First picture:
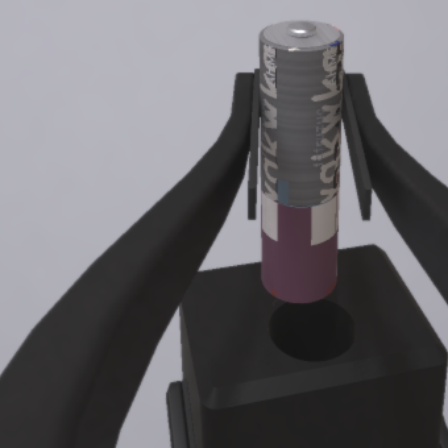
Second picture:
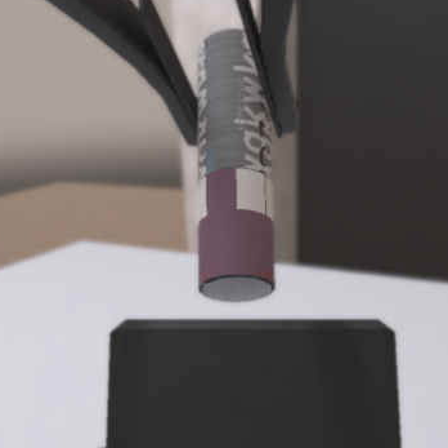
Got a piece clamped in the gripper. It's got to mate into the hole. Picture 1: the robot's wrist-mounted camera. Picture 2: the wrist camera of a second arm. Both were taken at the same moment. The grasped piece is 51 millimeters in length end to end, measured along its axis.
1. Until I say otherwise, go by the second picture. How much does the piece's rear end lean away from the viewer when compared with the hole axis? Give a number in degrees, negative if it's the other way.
0
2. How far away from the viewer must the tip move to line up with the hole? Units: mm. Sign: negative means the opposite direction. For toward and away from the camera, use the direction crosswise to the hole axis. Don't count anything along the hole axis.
-2.7
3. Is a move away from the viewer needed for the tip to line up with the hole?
no
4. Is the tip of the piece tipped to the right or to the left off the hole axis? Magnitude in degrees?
0°
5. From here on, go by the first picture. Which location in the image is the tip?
(299, 278)
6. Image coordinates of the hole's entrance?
(312, 327)
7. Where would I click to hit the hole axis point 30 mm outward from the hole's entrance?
(315, 192)
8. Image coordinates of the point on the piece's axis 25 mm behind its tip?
(300, 163)
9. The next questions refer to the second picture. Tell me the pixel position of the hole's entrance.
(248, 336)
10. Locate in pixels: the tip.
(236, 290)
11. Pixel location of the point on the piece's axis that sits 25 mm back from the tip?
(235, 167)
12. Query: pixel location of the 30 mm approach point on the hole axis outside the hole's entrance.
(246, 181)
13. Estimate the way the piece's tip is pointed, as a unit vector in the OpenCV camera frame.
[0.01, 0.98, -0.21]
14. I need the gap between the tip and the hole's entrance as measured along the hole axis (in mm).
9.6
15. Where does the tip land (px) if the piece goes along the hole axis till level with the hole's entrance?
(236, 340)
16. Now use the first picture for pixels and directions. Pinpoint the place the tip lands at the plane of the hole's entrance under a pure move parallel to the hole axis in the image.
(298, 319)
